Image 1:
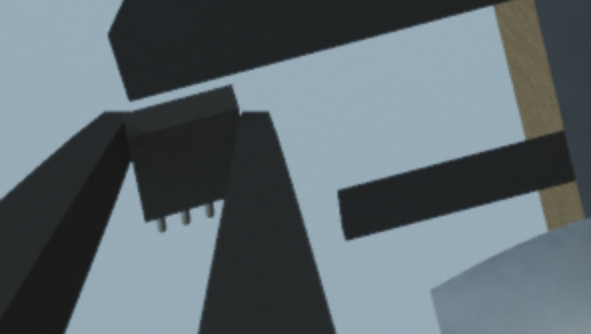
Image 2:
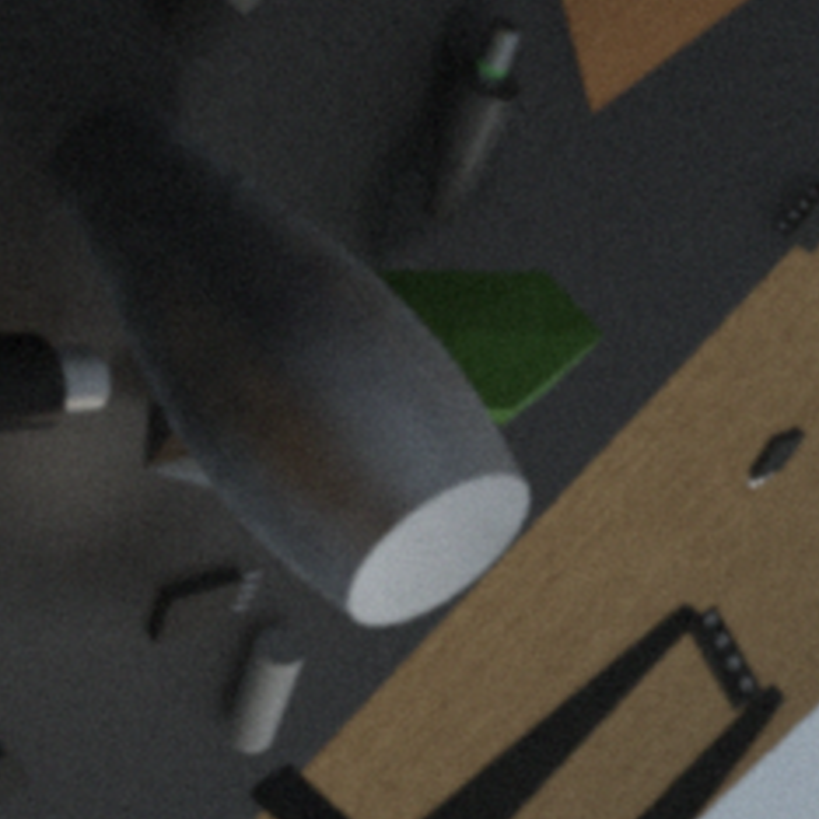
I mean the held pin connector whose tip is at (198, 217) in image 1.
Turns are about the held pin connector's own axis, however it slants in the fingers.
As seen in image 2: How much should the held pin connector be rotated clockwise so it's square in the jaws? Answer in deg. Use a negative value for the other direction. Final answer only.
-17
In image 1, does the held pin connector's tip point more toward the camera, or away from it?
Away
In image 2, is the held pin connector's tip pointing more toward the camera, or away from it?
Toward
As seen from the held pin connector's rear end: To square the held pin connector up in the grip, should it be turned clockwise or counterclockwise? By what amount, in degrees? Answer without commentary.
17° clockwise
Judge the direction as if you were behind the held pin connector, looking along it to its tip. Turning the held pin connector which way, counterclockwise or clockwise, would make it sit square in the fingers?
Clockwise
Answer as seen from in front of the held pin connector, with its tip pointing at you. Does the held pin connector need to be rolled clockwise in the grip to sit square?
No
